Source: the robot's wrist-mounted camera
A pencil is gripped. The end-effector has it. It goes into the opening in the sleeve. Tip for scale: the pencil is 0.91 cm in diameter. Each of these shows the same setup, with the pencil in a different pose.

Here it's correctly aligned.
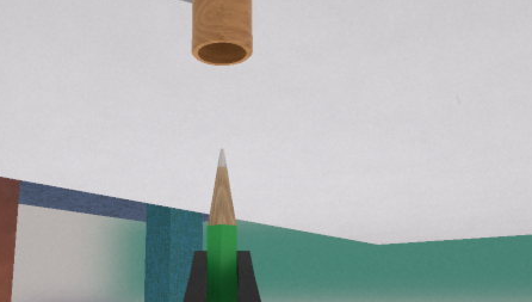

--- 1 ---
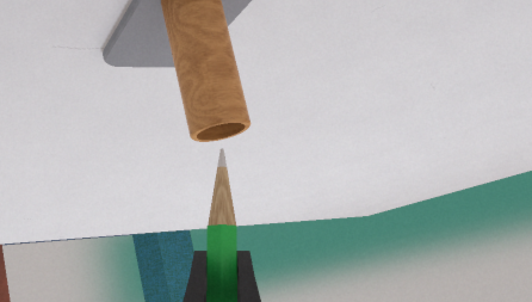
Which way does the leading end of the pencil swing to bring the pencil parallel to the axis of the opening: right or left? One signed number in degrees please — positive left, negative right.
+12
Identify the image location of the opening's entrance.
(220, 131)
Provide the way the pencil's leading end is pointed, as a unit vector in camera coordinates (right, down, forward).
[0.00, -0.98, 0.20]
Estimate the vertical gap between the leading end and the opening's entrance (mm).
5.2

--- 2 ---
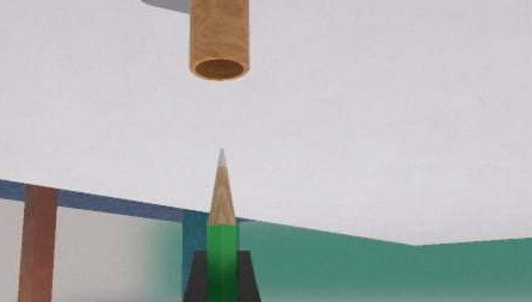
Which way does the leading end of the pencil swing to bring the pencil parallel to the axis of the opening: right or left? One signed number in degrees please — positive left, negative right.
0
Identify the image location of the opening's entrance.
(219, 69)
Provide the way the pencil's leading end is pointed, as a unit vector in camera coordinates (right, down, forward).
[0.00, -0.98, 0.20]
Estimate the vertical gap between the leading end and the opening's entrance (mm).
23.7

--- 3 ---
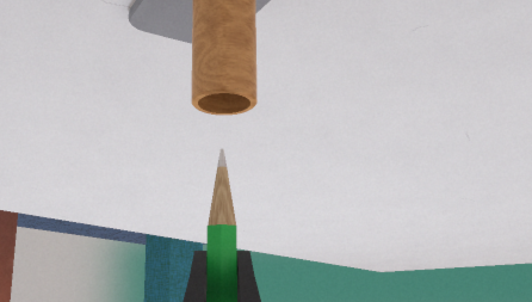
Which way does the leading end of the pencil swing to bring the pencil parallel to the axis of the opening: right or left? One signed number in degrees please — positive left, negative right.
0
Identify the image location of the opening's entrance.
(224, 103)
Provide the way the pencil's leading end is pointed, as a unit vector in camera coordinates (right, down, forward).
[0.00, -0.98, 0.20]
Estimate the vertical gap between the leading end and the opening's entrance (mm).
9.6

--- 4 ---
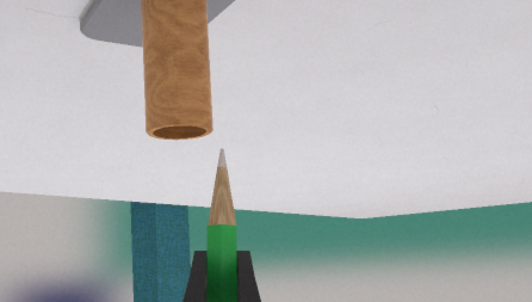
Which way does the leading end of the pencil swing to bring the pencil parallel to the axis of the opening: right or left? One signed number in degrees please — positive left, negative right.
+3
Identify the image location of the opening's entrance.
(179, 132)
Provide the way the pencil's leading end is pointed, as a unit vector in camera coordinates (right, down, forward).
[0.00, -0.98, 0.20]
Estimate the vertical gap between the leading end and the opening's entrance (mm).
2.9

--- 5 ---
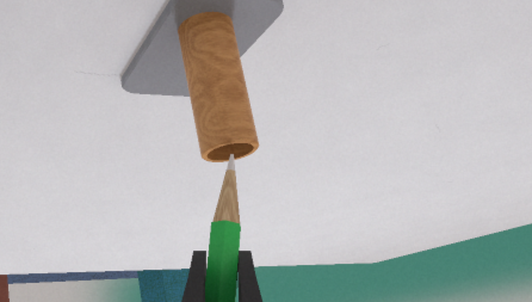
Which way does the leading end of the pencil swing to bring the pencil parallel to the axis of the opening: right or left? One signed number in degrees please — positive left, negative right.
+15
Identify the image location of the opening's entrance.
(230, 152)
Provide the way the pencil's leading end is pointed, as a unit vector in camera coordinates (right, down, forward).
[0.08, -0.92, 0.39]
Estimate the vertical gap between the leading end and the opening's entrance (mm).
2.2

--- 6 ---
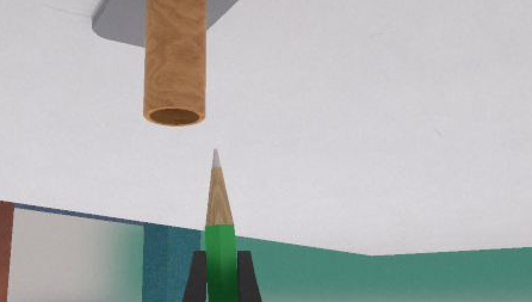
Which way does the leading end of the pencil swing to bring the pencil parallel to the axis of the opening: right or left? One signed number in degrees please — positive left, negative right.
-3
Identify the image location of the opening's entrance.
(174, 117)
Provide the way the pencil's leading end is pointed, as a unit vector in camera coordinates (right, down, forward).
[-0.06, -0.98, 0.20]
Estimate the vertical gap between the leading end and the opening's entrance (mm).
9.1
